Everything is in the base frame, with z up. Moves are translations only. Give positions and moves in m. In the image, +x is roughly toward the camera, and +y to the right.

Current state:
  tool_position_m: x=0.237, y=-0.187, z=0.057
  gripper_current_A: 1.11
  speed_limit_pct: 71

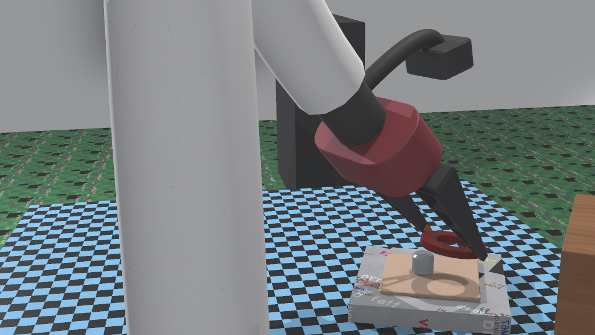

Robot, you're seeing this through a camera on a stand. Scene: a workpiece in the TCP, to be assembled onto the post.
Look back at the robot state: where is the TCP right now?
x=0.237, y=-0.187, z=0.057
